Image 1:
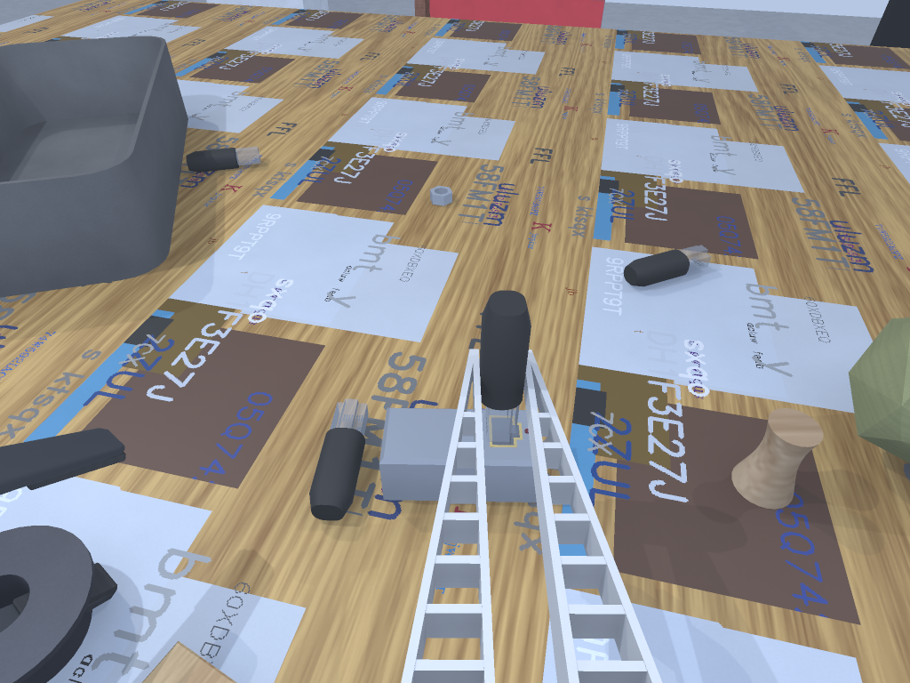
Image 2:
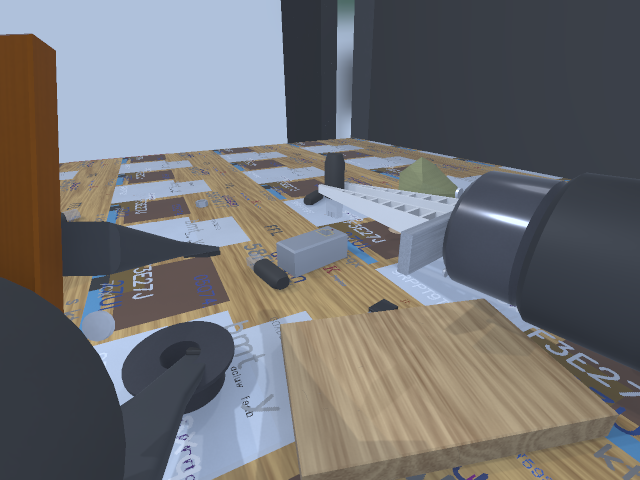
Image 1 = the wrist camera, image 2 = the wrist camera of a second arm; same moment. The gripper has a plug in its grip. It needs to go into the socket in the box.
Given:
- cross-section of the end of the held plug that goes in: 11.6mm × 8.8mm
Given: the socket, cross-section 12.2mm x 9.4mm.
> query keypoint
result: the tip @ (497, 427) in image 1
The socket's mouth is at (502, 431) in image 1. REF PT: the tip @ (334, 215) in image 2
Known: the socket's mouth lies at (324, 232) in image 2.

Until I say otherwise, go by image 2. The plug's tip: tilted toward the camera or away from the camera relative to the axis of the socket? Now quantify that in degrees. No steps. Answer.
0°

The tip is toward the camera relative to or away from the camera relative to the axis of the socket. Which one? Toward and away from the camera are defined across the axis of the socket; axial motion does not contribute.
Toward

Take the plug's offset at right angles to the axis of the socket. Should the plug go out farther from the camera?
Yes

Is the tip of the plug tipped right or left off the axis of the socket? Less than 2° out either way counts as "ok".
ok

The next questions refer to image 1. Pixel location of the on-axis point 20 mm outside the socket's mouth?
(506, 390)

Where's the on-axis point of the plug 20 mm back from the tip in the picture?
(501, 379)

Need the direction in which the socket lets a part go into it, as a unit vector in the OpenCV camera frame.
[-0.01, 0.76, 0.66]

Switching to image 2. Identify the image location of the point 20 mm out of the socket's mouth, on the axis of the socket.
(324, 209)

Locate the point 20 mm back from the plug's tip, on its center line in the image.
(334, 190)

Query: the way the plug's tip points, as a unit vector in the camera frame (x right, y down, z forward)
[0.02, 0.91, 0.41]

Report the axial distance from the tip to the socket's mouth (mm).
19.8 mm

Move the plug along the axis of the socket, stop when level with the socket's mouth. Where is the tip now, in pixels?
(333, 239)

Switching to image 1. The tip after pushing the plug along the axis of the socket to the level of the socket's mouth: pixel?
(493, 467)
